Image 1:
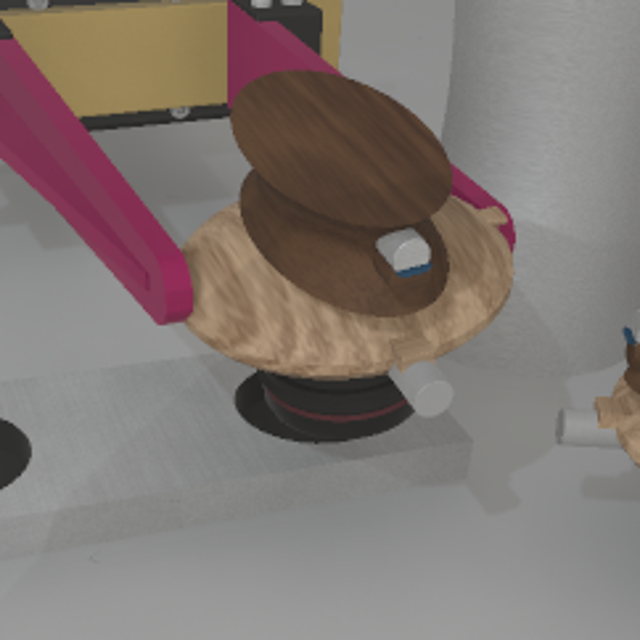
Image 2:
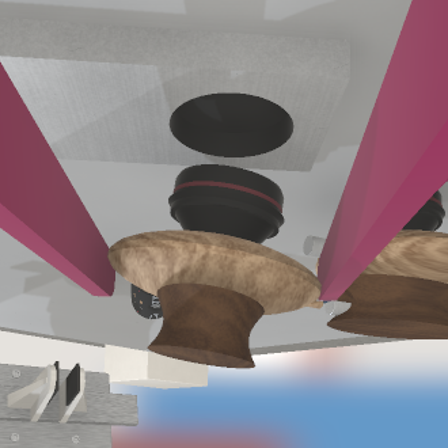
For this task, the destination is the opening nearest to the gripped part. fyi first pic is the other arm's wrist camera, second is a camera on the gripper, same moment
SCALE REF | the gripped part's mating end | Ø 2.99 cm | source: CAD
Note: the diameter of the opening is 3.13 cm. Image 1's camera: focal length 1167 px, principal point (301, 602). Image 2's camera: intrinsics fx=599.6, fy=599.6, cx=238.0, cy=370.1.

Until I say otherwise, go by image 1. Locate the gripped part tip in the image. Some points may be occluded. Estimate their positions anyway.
(345, 390)
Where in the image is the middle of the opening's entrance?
(313, 400)
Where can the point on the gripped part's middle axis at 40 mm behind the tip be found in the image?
(337, 186)
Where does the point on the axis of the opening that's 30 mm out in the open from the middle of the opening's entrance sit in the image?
(322, 255)
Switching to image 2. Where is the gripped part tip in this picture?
(230, 186)
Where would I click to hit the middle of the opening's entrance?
(231, 128)
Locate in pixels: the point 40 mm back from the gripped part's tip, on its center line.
(206, 330)
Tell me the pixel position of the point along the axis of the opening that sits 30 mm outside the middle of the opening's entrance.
(228, 243)
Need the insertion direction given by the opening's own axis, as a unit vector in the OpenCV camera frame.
[0.02, -0.99, 0.12]
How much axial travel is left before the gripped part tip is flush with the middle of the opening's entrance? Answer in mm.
9 mm
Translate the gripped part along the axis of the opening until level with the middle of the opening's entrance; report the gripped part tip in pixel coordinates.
(231, 153)
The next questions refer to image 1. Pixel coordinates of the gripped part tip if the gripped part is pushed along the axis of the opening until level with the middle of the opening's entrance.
(341, 434)
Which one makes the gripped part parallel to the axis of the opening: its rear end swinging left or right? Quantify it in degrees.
Right, 6°
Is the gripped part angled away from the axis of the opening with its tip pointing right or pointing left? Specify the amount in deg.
Right, 6°
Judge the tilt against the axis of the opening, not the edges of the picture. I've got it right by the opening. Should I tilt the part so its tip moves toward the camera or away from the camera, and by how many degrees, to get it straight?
Tip toward the camera, 7°
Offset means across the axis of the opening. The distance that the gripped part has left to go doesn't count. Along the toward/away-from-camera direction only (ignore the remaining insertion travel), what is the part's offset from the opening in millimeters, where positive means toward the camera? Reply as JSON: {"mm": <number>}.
{"mm": 12}
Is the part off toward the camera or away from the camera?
toward the camera
